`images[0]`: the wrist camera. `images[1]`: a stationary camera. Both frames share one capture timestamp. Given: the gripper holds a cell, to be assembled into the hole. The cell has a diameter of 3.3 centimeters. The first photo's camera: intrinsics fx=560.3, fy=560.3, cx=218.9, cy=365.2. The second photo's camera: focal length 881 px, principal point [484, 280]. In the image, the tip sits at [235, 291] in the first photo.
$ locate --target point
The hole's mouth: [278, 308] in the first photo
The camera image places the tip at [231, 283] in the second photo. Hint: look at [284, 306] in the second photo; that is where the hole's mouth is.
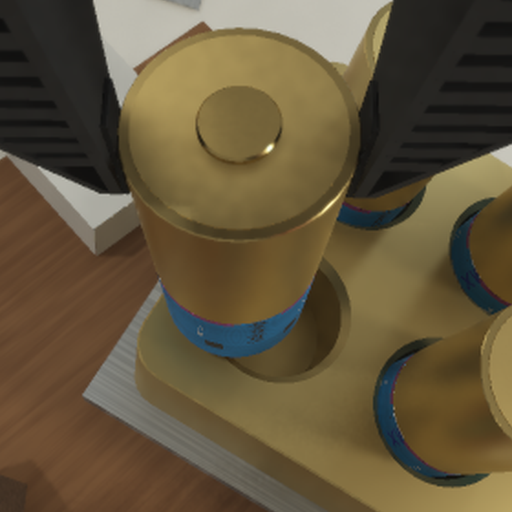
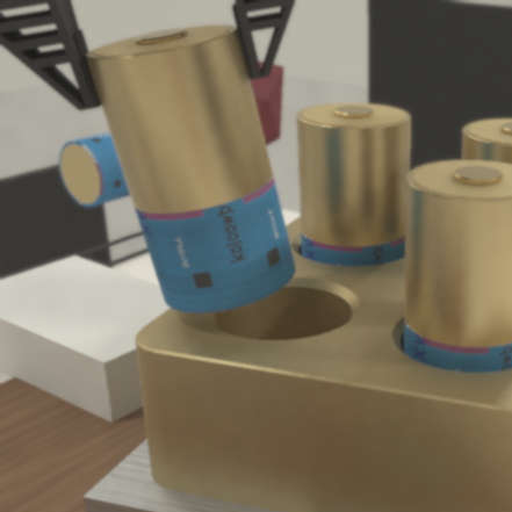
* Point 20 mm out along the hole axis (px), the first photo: [302, 279]
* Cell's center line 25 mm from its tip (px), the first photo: [236, 245]
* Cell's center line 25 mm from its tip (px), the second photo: [205, 190]
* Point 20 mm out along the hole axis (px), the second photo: [280, 233]
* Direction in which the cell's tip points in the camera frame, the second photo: [0.13, 0.89, 0.43]
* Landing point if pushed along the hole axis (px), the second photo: [233, 308]
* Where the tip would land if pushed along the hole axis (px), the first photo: [229, 300]
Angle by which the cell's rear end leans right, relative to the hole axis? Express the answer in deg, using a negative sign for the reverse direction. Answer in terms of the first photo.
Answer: -10
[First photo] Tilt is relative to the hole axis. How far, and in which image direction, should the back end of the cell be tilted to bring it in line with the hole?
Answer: 10° to the right
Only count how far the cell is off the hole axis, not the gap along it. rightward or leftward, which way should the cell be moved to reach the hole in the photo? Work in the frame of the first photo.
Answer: rightward
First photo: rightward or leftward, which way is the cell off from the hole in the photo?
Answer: leftward
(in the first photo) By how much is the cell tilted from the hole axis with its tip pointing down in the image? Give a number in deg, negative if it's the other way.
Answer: 0
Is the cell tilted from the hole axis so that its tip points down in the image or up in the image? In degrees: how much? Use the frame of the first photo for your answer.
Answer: 0°
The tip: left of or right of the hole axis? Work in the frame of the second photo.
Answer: Left
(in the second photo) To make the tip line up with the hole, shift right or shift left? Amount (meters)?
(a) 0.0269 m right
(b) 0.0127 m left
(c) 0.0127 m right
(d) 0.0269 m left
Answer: c
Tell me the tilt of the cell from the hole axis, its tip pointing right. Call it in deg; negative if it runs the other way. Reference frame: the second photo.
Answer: 10
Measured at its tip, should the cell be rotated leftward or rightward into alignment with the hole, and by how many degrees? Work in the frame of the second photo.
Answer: Leftward, 10°
